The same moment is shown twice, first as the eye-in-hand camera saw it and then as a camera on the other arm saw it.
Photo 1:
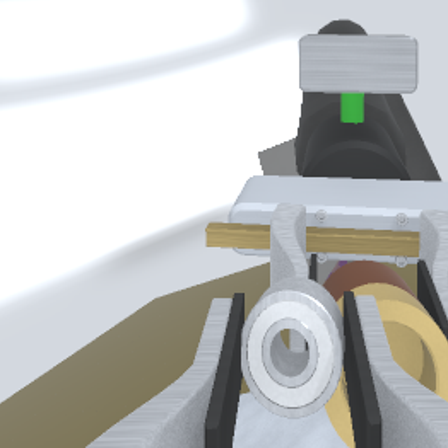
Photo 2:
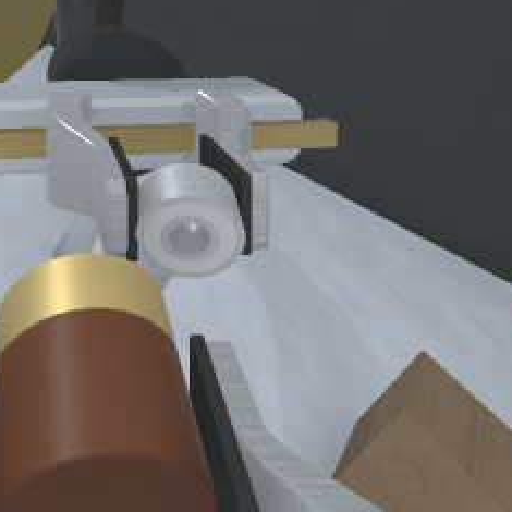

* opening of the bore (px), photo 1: (389,378)
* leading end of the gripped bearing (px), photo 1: (297,330)
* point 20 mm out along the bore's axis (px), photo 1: (415,444)
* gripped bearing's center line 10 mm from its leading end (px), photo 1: (289,351)
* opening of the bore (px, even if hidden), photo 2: (82,320)
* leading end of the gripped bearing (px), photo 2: (189,238)
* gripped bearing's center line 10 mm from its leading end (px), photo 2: (185,202)
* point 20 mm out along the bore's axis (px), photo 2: (75,241)
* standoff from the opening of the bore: 5.9 mm
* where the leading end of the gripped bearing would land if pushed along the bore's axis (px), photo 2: (198,262)
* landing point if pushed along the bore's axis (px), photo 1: (297,319)

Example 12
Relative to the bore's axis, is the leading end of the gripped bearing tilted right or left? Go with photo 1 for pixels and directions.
right

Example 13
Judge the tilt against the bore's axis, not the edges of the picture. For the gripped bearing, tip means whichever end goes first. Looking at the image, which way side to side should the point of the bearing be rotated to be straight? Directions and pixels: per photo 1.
Left

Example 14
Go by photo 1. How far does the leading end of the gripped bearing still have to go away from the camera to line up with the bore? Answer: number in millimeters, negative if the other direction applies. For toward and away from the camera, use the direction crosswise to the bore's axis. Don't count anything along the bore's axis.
18.3

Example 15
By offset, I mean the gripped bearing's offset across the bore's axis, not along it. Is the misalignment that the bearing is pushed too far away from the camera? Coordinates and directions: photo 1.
No

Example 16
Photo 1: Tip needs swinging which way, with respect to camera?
Toward the camera.

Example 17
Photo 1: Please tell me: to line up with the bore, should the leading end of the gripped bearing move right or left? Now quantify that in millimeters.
19.5 mm right

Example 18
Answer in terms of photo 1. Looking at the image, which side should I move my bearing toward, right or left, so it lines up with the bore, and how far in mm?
Right, 19.5 mm

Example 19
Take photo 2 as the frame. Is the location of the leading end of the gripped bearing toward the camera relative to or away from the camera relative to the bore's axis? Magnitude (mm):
8.0 mm toward
